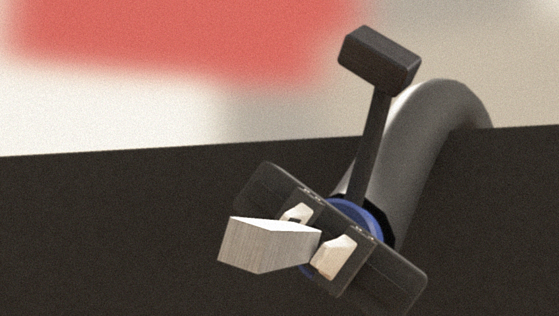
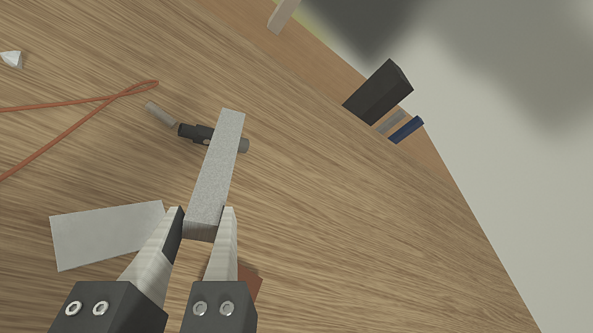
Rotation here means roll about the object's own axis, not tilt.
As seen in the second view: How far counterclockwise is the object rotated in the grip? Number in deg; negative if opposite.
-20
